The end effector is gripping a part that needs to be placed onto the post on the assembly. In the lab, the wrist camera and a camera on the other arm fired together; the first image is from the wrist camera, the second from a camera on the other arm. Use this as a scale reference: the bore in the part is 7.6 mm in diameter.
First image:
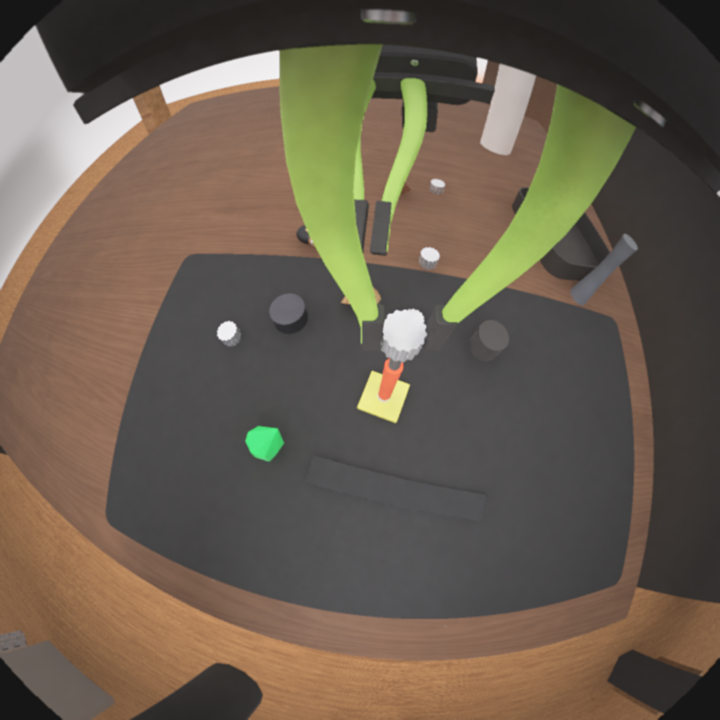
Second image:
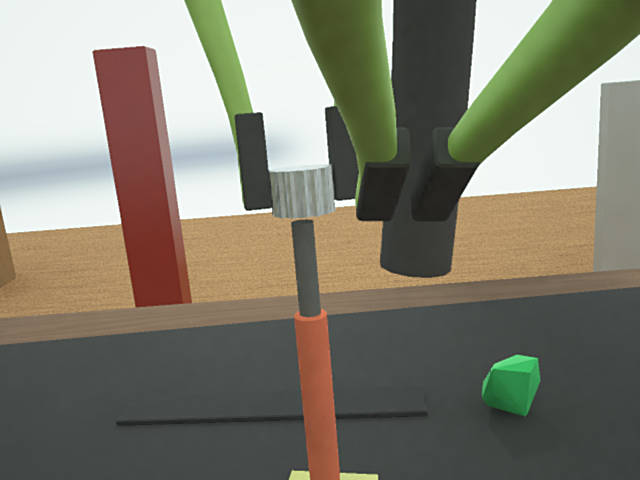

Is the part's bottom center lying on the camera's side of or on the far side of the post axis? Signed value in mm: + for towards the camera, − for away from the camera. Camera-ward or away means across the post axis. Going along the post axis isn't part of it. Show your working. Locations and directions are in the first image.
The first image: bottom at (400, 342), post at (401, 343)
The second image: bottom at (304, 212), post at (302, 221)
Let g be the gap along the axis, d the offset away from the first image's camera, and s the offset to the right in the first image
s ≈ -0.7 mm
In the first image it looks 0.2 mm out along the axis: 0.44 g + 0.9 d = 0.2
In the second image it looks 2.9 mm out along the axis: 0.98 g - 0.21 d + 0.04 s = 2.9
Solving: g = 2.7 mm, d = -1.1 mm
So: 1.1
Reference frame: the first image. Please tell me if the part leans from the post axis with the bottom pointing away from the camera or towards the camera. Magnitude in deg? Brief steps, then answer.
Bottom at (400, 342)
10 mm back along its center line: (403, 334)
If it were straight, that would be at (403, 333)
The difference has a component of 0.8 px towards the camera
At about 1.92 px/mm, that's 0.8 / 1.92 = 0.4 mm
Its tail end leans asin(0.4 / 10) = 2° that way, so its bottom points away from the camera
So: 2 degrees away
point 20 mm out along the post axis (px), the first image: (407, 324)
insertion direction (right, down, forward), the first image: [0.00, 0.36, 0.93]
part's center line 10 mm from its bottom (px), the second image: (301, 181)
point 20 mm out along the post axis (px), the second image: (296, 159)
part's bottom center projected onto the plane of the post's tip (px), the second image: (304, 220)
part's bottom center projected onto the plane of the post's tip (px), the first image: (399, 344)
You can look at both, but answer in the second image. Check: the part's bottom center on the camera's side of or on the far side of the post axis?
far side
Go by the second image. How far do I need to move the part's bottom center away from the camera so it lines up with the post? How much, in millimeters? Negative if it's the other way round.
-1.0
